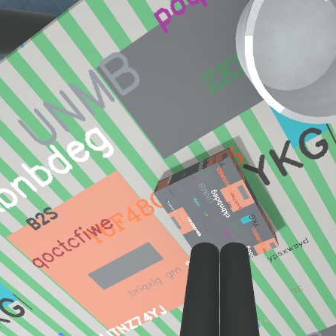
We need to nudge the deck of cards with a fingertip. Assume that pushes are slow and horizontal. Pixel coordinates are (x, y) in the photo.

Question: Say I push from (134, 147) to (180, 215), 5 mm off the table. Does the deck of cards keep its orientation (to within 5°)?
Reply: No
